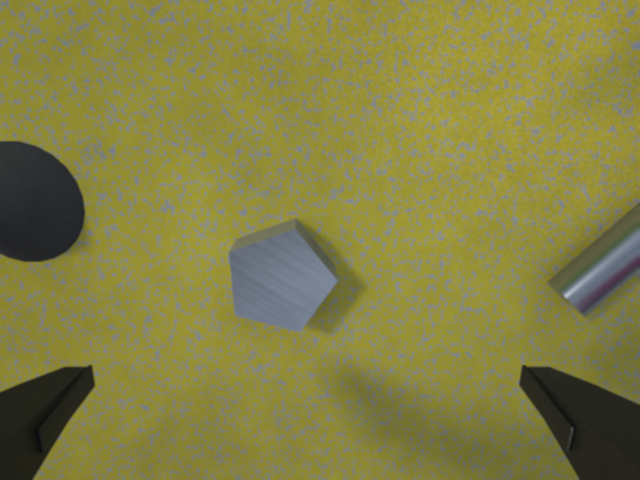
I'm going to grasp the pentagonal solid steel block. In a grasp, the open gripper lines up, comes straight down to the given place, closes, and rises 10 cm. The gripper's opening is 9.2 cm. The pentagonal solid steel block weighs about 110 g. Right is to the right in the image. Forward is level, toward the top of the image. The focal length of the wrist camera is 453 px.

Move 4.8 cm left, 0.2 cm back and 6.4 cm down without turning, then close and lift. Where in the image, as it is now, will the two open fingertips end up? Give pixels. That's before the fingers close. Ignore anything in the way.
[40, 274] and [304, 275]

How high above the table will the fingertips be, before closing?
0.8 cm

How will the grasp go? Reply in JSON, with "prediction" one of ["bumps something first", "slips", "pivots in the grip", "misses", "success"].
{"prediction": "bumps something first"}

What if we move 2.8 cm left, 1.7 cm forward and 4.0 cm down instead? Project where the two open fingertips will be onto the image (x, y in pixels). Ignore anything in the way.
[50, 243] and [370, 245]

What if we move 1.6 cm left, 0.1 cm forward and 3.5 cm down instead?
[93, 301] and [414, 301]

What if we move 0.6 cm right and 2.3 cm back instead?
[136, 462] and [534, 460]

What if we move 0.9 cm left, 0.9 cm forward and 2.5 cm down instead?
[95, 288] and [447, 289]

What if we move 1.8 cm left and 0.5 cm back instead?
[11, 398] and [433, 397]
